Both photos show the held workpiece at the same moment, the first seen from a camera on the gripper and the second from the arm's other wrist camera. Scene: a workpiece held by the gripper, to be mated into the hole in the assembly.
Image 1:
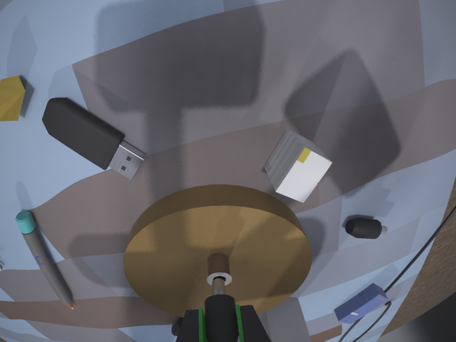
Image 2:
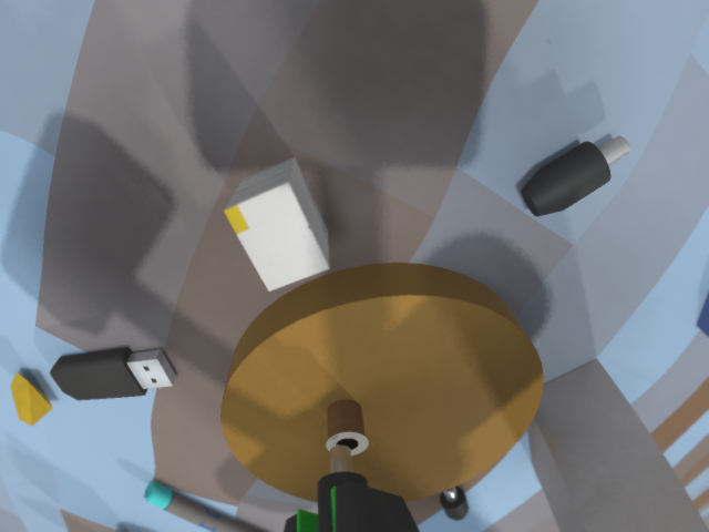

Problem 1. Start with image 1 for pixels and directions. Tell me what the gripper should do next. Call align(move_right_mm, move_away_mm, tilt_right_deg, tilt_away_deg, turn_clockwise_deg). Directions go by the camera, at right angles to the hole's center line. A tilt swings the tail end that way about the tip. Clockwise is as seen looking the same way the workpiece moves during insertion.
align(0.6, 2.2, 0, 0, 0)
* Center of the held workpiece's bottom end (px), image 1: (218, 280)
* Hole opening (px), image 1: (219, 279)
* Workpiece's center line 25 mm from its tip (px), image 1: (222, 332)
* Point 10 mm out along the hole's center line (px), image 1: (220, 298)
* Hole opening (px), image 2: (347, 444)
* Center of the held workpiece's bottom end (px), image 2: (340, 448)
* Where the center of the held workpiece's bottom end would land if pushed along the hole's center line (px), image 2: (339, 442)
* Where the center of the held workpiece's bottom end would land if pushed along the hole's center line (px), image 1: (217, 277)
